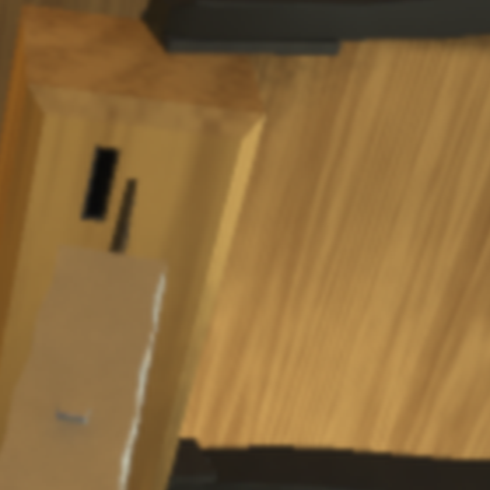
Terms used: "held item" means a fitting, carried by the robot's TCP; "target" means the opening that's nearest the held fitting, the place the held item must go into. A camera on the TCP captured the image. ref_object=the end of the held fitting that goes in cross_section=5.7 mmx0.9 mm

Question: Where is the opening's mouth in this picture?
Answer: (100, 184)

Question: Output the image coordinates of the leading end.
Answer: (128, 209)

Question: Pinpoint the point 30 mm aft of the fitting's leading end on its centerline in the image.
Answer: (81, 398)

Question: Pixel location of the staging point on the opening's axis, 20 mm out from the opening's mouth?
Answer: (115, 311)

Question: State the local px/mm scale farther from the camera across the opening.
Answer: 10.6

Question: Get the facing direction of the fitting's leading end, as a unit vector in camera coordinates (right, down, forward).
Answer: [0.19, -0.58, 0.79]

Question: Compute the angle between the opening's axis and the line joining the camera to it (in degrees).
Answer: 28 degrees

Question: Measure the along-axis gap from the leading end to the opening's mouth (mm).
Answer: 6.1 mm

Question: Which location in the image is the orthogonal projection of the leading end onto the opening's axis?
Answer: (104, 220)

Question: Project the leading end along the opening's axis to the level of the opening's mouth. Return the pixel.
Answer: (122, 173)

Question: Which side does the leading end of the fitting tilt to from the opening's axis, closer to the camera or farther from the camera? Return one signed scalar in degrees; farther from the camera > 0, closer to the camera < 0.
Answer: 5

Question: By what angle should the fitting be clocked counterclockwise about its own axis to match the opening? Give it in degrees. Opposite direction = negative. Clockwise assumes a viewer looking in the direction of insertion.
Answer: -3
